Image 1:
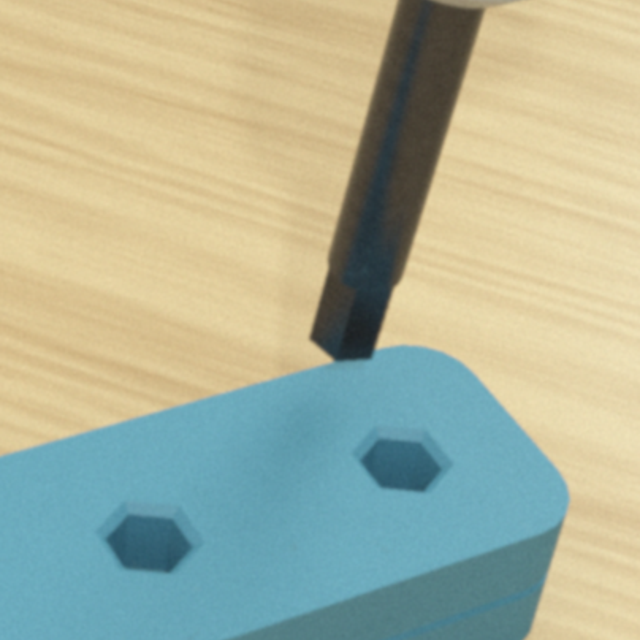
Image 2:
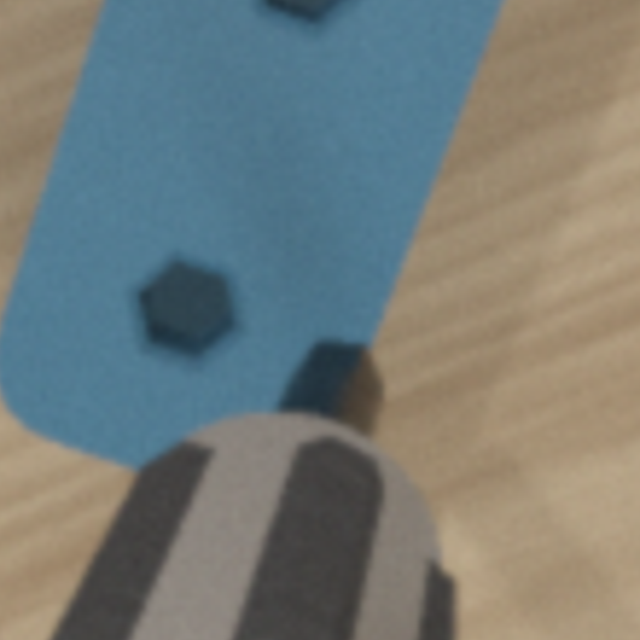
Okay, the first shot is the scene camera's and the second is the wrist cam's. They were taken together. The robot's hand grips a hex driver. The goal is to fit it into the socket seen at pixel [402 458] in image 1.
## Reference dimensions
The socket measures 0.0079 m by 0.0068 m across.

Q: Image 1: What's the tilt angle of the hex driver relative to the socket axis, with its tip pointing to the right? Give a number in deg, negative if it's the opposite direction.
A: -4

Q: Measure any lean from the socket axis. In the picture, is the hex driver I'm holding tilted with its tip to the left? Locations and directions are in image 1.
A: Yes

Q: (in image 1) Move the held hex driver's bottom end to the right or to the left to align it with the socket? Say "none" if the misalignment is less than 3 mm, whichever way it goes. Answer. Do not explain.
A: Right

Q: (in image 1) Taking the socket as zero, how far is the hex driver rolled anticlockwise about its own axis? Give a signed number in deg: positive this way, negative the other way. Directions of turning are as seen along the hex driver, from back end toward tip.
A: 16

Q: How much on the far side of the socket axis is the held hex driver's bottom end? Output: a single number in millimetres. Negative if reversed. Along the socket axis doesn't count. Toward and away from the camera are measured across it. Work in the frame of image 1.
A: 9.4

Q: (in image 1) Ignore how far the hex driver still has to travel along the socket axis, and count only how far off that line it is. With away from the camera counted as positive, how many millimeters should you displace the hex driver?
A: -9.4 mm

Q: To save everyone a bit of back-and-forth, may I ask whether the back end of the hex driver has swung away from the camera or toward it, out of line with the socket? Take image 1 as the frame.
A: Toward
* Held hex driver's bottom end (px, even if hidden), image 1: [343, 340]
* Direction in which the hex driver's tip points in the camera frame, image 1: [-0.17, 0.68, 0.71]
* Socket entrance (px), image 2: [186, 312]
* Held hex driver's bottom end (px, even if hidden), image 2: [337, 381]
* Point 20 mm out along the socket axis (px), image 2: [177, 381]
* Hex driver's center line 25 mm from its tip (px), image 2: [310, 469]
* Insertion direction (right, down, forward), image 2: [0.03, -0.41, 0.91]
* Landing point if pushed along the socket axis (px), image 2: [336, 365]
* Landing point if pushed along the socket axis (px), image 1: [336, 376]

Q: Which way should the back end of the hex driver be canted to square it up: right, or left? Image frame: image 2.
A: It should be canted right.

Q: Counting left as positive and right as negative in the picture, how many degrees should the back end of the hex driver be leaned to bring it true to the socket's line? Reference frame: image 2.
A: -5°
